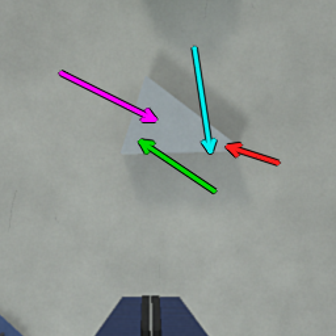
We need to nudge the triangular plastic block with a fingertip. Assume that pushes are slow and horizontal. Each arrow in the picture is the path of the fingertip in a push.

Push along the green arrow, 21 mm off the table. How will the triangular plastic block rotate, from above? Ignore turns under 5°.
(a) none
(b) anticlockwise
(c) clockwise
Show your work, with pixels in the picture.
The push goes from (214, 191) to (141, 141).
In the picture, it goes mostly left.
The center of mass is at (168, 128).
The push's line passes below the center of mass.
Pushing left, below the center of mass, turns it clockwise.
Answer: c
